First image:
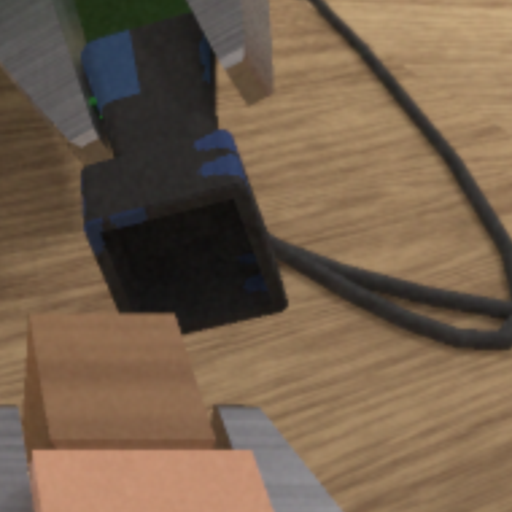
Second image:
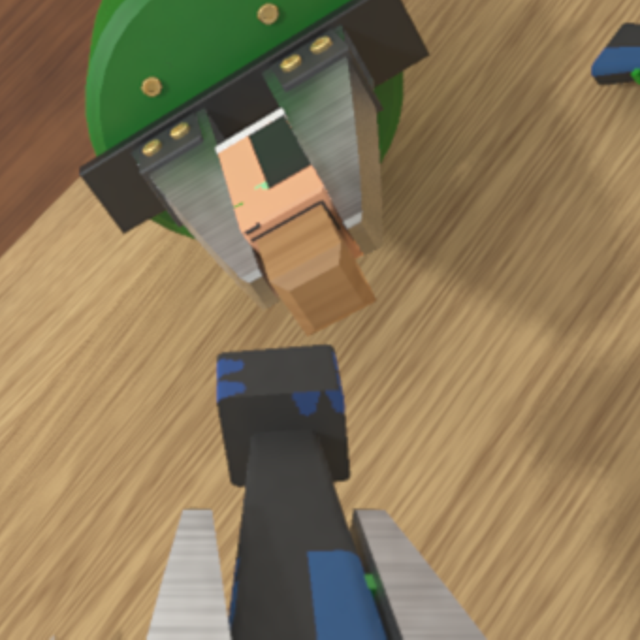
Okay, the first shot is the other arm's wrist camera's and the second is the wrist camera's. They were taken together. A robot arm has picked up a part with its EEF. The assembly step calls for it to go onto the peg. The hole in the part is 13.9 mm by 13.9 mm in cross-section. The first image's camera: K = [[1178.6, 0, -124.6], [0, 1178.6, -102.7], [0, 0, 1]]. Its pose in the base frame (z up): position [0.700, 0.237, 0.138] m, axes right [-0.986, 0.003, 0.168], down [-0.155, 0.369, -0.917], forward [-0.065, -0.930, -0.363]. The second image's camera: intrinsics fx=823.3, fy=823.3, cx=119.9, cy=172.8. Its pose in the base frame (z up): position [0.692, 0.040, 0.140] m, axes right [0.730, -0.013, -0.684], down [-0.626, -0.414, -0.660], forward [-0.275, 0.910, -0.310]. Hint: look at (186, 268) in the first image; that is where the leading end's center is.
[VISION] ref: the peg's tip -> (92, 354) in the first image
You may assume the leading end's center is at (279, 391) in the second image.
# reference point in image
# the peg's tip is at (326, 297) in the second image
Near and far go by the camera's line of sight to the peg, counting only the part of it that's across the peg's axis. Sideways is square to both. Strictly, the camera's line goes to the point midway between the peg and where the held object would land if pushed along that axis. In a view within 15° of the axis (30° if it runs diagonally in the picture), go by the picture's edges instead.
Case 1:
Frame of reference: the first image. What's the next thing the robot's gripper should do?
Tilt the part's rear end 7° to the left, pivoting on its leading end. Twist it 23° anticlockwise, as seen from its rear end. Move the part 11 mm to the left and 5 mm nearer to the camera. Then guide it straight on.
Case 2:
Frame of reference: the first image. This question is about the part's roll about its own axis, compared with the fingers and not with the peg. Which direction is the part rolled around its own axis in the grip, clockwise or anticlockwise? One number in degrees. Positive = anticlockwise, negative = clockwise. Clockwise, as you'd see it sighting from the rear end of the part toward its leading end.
11
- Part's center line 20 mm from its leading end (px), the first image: (166, 155)
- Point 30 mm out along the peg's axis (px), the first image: (48, 161)
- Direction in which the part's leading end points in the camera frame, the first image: [-0.12, 0.38, -0.91]
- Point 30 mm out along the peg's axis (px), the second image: (381, 425)
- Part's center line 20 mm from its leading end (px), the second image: (290, 500)
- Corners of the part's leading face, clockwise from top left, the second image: (215, 351), (334, 341), (342, 430), (230, 437)
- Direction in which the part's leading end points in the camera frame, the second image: [0.10, -0.46, 0.88]
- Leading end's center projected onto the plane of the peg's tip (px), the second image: (265, 338)
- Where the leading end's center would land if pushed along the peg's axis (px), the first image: (221, 366)
